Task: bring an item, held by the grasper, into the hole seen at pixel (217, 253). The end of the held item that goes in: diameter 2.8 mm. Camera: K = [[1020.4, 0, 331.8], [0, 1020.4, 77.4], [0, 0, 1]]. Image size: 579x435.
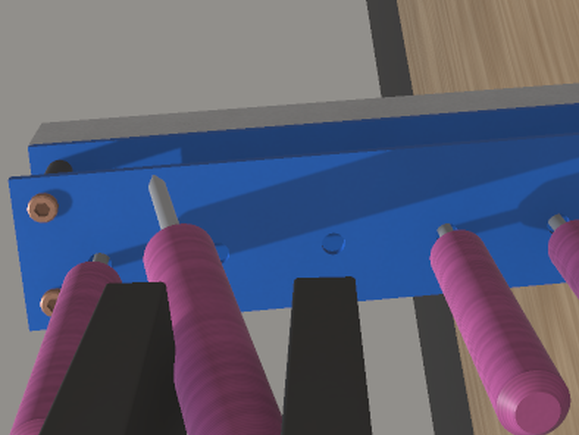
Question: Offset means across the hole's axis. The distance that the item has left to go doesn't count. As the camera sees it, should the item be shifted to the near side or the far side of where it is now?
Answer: the far side
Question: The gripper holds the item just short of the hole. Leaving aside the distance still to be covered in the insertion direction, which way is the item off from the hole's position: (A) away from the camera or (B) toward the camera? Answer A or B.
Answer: B
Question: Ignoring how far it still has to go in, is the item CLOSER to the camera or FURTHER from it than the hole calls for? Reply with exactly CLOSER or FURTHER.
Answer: CLOSER
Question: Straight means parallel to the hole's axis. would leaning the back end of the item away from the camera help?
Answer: no
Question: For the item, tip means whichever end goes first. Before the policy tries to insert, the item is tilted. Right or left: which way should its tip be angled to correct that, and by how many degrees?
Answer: Right, 12 degrees
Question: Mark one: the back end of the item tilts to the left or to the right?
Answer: right
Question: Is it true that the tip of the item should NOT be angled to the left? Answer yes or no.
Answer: yes
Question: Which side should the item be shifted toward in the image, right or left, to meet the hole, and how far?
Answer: Right, 12.4 mm
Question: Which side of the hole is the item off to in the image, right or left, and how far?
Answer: Left, 12.4 mm
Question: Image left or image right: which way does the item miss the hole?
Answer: Image left
